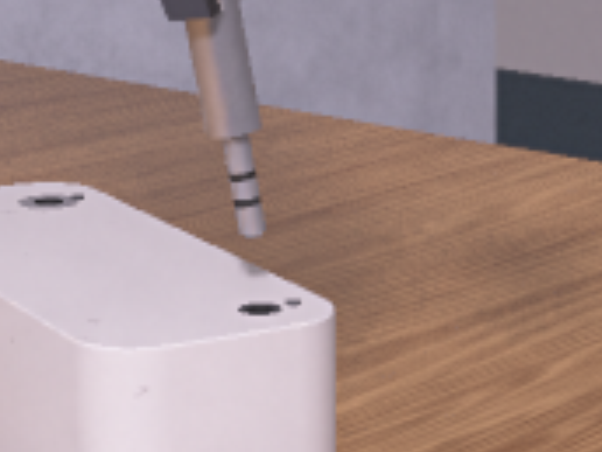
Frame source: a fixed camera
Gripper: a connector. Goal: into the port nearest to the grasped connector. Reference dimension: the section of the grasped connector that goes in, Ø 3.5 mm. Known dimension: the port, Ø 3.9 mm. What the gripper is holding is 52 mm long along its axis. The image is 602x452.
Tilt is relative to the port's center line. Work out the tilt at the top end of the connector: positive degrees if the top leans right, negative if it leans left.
-9.0°
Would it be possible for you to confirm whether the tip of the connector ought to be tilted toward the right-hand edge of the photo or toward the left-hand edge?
It ought to be tilted toward the left-hand edge.
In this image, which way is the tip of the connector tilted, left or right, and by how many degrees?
Right, 9.0 degrees
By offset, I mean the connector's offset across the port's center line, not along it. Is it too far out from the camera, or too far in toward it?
Too far out from the camera, 5 mm.
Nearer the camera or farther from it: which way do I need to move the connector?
Nearer the camera.
